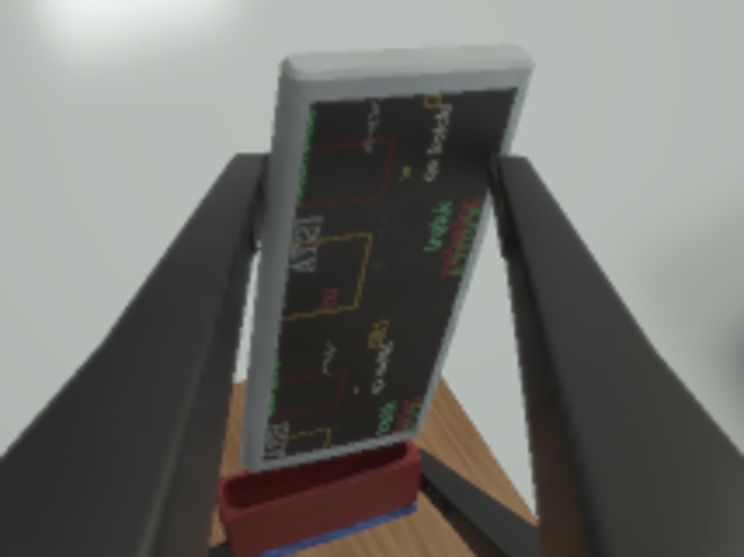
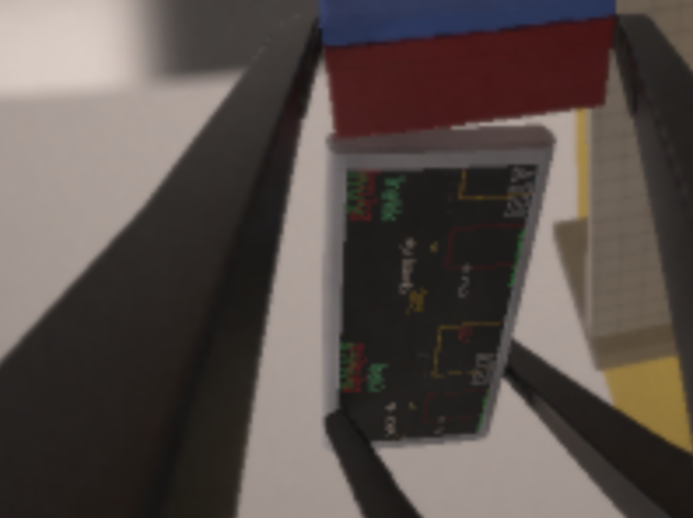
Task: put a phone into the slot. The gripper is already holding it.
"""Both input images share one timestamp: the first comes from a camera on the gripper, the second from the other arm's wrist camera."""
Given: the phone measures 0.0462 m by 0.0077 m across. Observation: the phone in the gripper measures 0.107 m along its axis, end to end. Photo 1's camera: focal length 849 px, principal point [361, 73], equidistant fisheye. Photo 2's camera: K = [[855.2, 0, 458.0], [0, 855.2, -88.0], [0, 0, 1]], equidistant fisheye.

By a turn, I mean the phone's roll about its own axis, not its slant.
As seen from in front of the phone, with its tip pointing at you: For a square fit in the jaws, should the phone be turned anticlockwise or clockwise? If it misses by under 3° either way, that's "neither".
Anticlockwise
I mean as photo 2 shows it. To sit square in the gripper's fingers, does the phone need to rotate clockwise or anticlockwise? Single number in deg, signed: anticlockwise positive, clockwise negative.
23
